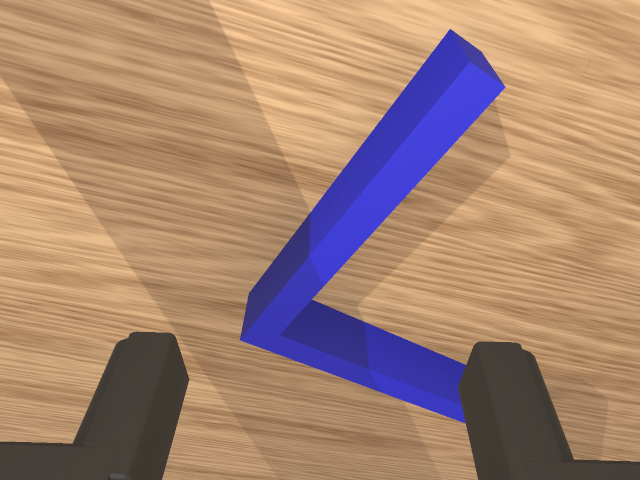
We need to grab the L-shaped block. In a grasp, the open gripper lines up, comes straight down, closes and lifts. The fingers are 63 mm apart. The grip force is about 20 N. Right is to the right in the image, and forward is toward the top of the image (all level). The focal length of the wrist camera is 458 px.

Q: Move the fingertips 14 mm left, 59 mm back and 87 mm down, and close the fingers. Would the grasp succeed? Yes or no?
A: Yes
